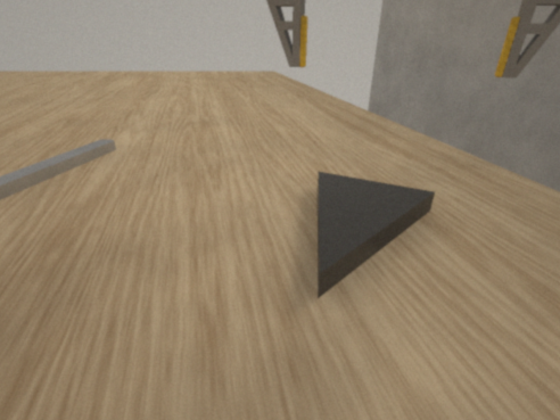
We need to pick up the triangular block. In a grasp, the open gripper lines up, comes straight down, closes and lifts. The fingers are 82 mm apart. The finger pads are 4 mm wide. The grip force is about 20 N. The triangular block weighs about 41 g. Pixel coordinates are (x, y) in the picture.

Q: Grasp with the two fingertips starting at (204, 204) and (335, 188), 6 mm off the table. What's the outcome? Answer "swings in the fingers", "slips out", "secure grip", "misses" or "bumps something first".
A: bumps something first
